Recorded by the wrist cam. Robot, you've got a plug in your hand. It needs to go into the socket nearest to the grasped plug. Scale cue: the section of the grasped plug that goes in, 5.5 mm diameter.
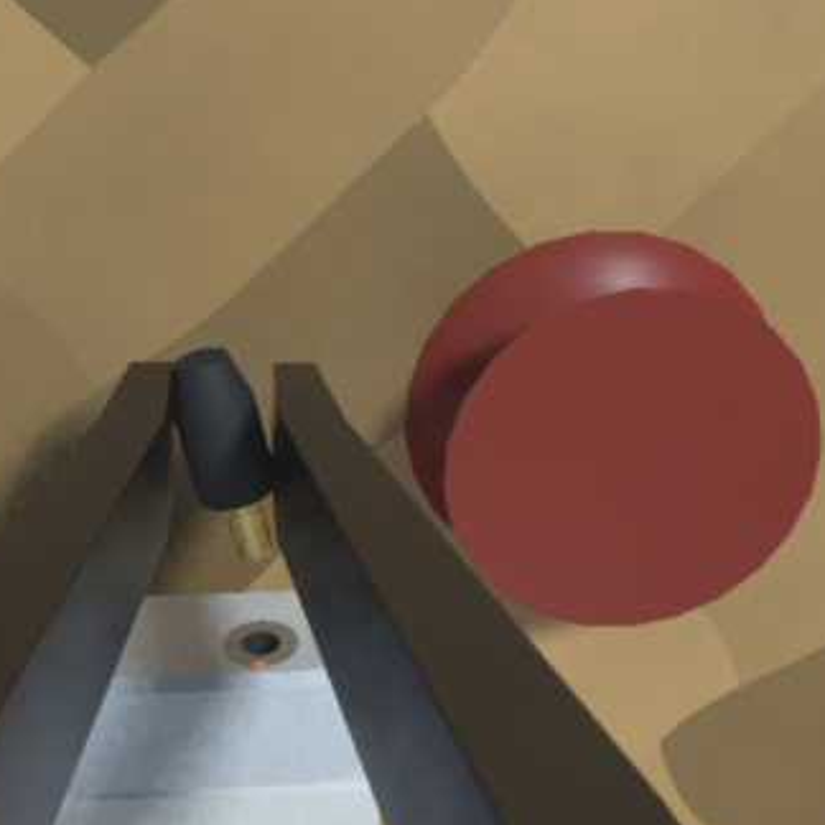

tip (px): [256, 553]
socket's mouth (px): [260, 643]
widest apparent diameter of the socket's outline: 39 px
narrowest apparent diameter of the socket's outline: 24 px
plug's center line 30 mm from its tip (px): [203, 369]
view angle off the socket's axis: 54°
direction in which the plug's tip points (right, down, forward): [0.23, 0.90, 0.36]
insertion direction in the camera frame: [0.04, 0.94, 0.34]
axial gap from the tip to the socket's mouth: 14 mm
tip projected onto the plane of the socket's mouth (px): [260, 633]

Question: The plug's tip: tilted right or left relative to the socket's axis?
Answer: right

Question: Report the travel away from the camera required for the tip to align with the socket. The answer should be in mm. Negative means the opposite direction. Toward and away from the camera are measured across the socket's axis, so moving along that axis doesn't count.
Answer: -2

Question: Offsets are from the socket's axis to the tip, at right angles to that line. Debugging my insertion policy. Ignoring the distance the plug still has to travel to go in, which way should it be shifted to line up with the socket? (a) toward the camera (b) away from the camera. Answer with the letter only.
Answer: a
